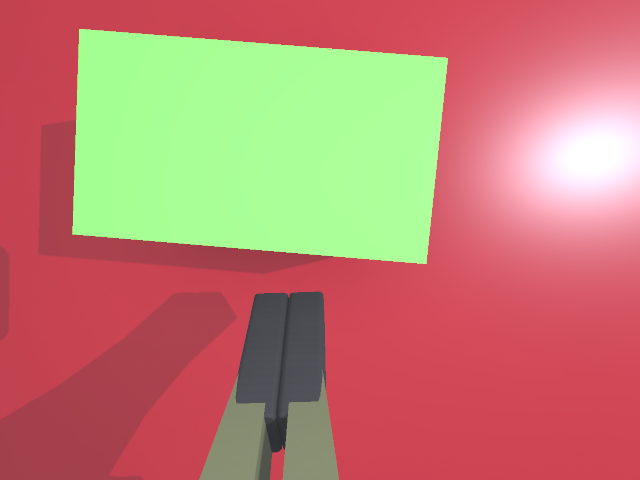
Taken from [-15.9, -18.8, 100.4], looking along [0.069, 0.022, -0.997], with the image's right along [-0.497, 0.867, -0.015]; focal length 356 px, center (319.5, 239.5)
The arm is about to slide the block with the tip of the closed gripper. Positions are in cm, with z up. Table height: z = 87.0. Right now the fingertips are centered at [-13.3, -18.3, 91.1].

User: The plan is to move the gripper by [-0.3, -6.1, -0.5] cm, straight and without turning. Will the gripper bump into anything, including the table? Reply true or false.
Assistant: true
